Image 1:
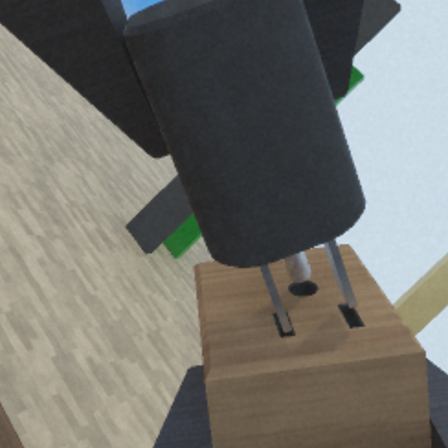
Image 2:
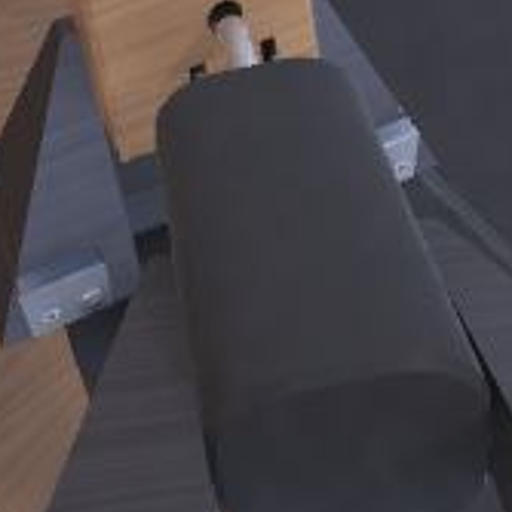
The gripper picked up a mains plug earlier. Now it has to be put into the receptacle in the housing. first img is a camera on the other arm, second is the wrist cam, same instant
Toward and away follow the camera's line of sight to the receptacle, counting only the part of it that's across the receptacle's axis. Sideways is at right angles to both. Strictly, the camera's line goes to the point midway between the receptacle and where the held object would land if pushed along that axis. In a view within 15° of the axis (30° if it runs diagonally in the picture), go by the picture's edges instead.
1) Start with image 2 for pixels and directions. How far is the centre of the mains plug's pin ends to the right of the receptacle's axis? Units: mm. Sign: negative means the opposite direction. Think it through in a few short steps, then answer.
Tip at (235, 53), receptacle at (230, 45)
Gap along the axis ≈ 2.2 mm
Pushed straight in, it lands at (230, 46)
Its miss has a component of 0.6 px left
Scale that way ≈ 6.1 px/mm
Offset = 0.6 / 6.1 = 0.1 mm
So: -0.1

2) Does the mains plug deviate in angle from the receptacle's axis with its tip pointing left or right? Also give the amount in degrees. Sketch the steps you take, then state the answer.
Tip at (235, 53)
50 mm back along its center line: (321, 351)
If it were straight, that would be at (416, 299)
The difference has a component of 107.8 px left
At about 8.83 px/mm, that's 107.8 / 8.83 = 12.2 mm
Its tail end leans asin(12.2 / 50) = 14° that way, so its tip points right
So: Right, 14°
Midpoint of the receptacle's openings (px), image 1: (310, 304)
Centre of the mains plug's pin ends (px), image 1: (308, 293)
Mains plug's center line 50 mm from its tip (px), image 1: (225, 59)
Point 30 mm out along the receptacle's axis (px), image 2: (320, 168)
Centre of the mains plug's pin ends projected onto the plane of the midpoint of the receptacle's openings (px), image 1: (309, 304)

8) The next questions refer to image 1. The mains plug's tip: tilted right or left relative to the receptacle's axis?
Right

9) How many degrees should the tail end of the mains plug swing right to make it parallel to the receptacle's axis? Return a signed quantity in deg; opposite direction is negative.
13
